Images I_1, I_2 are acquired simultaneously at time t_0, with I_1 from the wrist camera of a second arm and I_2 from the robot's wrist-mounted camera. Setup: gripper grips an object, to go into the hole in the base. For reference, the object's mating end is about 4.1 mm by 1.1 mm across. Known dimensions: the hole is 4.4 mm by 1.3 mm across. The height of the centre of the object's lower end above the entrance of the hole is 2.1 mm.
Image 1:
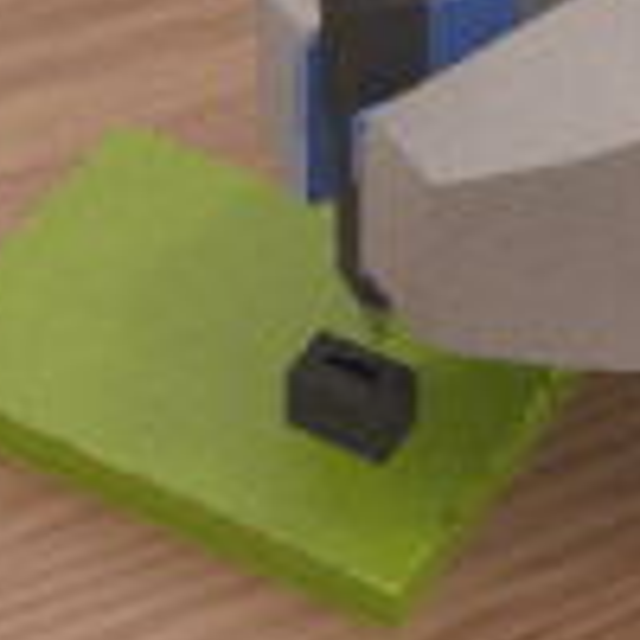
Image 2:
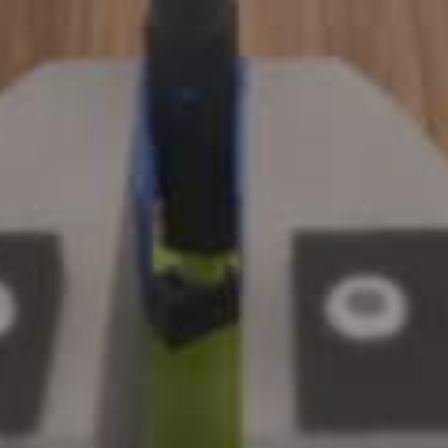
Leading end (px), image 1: (372, 326)
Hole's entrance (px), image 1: (353, 367)
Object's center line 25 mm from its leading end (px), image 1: (373, 46)
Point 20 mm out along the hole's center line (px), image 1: (359, 155)
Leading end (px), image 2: (201, 278)
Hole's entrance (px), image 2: (190, 276)
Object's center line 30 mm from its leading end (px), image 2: (190, 19)
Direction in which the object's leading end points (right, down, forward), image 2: [0.01, 0.72, 0.69]
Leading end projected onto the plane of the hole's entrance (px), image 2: (202, 293)
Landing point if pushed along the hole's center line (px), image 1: (372, 346)

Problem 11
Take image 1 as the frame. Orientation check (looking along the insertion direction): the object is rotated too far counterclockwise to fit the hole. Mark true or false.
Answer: False

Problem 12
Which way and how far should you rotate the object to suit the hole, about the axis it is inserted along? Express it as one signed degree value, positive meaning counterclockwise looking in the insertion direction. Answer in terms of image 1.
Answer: +38.5°

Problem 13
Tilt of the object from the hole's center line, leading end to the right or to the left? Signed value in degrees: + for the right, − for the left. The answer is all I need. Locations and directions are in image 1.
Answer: 1.5

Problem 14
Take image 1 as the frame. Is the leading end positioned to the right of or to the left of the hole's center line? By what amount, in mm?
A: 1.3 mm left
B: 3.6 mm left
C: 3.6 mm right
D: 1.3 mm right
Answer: D

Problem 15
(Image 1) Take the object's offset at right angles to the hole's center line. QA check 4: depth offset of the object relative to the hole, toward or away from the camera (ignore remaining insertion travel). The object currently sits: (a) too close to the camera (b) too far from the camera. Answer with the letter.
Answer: b

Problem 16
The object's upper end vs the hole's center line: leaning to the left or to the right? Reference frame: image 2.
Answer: Right

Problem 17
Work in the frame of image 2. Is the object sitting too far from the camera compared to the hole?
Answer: No

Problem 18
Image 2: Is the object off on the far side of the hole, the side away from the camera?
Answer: No
